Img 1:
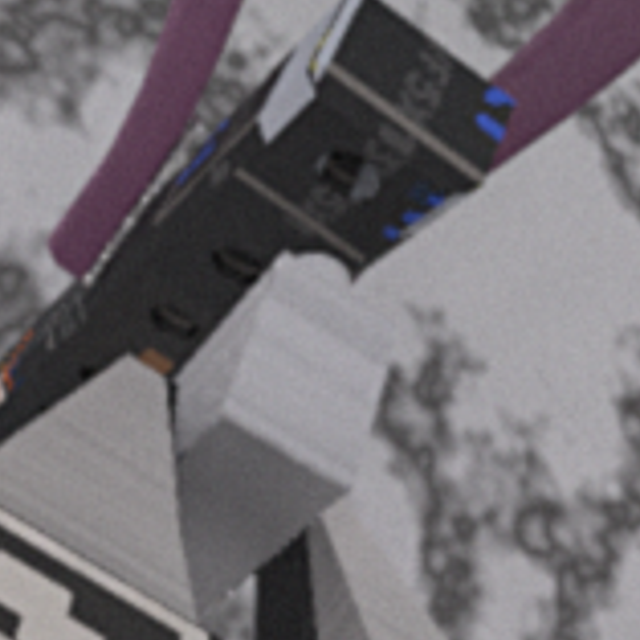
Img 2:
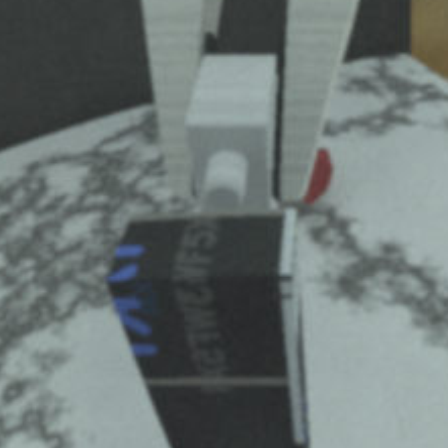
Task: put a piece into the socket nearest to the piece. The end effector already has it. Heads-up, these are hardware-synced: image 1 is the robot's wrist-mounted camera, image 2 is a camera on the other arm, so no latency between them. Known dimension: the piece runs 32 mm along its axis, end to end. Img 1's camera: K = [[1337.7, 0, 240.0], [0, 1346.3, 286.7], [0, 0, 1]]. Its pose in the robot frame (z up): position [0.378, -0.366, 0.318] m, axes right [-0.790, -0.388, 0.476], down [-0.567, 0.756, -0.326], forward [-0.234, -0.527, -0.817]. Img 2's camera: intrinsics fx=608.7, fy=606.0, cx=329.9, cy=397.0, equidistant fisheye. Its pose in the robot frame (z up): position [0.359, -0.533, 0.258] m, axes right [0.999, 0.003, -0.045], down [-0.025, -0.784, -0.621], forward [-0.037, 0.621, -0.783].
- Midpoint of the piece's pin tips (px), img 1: [259, 342]
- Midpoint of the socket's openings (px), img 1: [289, 225]
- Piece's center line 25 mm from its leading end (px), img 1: [195, 507]
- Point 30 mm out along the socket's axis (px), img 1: [193, 421]
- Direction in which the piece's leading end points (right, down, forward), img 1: [0.28, -0.65, 0.71]
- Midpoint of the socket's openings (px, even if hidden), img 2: [233, 317]
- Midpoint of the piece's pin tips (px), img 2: [228, 248]
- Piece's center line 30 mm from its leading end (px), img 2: [243, 142]
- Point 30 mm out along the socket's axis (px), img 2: [250, 212]
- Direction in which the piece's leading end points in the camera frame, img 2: [-0.01, 0.91, -0.42]
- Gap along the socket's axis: 17.1 mm
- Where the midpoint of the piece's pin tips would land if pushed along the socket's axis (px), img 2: [216, 313]
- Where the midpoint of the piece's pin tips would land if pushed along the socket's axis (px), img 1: [310, 234]

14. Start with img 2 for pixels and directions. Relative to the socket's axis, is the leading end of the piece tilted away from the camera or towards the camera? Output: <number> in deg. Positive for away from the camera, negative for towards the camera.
12

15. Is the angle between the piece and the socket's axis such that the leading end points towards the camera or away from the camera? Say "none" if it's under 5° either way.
Away

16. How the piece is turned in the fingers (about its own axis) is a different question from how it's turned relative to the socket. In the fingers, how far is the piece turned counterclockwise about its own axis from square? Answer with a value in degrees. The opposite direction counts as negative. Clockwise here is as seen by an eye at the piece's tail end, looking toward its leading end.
1

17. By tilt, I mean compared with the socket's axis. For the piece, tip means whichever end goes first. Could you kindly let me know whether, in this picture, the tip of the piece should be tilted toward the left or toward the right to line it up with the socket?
The tip should be tilted toward the left.

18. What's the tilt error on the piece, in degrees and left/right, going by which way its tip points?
3° right

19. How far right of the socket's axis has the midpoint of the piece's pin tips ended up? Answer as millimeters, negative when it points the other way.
-2.9

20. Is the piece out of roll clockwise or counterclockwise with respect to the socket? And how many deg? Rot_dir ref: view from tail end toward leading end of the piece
Counterclockwise, 4°

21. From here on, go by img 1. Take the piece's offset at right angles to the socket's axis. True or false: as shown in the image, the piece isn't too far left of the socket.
True

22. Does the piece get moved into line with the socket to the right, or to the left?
left
